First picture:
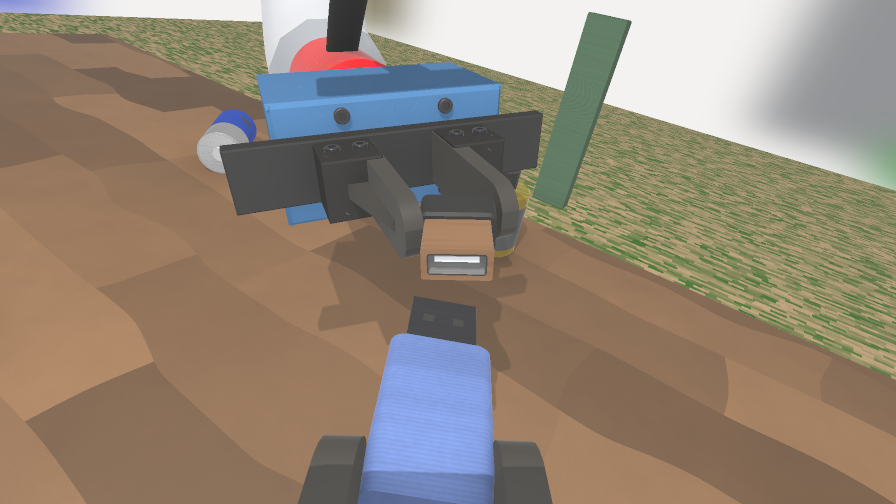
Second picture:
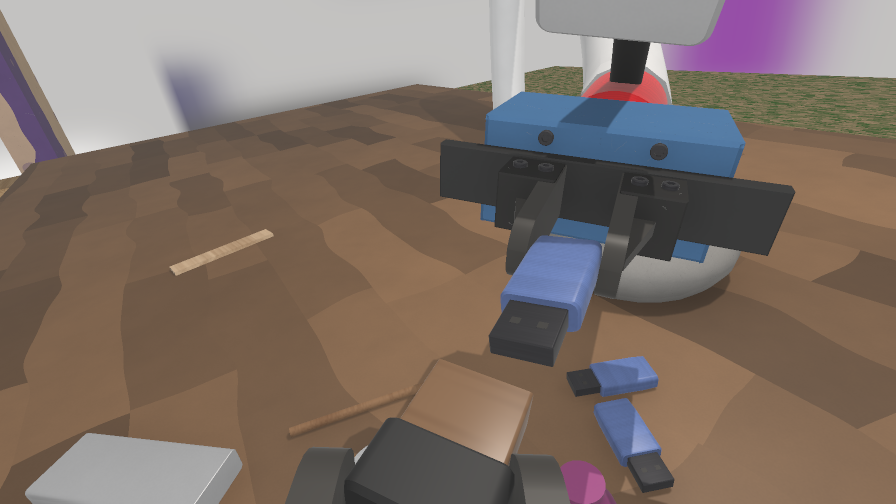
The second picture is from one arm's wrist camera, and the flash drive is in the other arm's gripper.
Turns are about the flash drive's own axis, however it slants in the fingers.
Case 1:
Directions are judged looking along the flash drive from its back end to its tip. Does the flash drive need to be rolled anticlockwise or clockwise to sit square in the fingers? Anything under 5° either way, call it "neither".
Anticlockwise
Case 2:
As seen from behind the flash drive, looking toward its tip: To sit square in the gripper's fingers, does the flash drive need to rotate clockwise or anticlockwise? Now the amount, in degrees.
8° anticlockwise
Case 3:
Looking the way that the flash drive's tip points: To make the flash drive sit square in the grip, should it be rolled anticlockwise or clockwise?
Anticlockwise
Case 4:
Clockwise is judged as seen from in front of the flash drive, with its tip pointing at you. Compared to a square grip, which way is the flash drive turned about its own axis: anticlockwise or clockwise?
Anticlockwise
